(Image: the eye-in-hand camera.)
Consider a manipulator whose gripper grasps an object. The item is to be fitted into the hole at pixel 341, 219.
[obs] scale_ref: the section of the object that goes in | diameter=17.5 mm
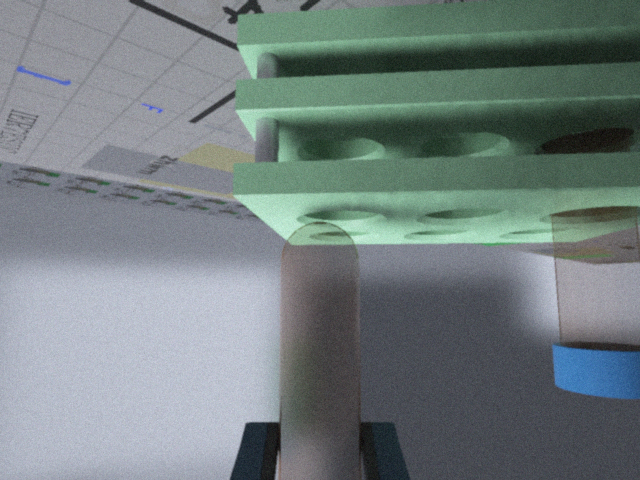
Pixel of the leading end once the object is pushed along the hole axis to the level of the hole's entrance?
(320, 210)
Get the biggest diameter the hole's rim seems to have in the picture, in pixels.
77 px
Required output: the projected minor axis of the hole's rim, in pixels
14 px
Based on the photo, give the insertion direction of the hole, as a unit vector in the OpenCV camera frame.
[0.00, -0.99, 0.14]
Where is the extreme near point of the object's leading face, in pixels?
(319, 221)
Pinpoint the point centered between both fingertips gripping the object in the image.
(319, 429)
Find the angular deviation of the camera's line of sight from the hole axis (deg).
79.5°
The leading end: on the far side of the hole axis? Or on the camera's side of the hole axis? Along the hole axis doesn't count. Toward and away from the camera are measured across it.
Camera's side
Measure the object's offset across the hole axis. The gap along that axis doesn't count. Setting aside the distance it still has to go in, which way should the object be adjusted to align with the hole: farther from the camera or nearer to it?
Farther
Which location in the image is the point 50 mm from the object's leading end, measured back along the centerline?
(320, 456)
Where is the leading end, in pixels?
(320, 222)
